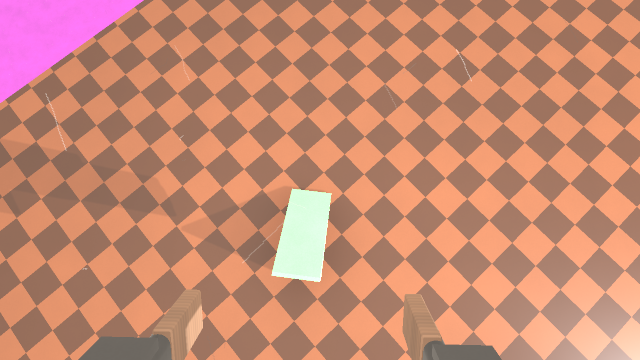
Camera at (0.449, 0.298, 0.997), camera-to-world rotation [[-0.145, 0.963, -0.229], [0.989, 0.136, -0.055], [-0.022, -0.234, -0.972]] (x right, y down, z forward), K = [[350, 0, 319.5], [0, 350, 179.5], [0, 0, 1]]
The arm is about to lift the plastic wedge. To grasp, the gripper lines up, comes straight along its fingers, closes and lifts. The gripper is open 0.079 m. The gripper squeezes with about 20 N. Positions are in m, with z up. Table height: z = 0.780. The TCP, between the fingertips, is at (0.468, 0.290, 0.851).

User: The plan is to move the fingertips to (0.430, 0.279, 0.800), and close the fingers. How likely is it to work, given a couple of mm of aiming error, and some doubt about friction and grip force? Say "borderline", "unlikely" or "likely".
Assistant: likely
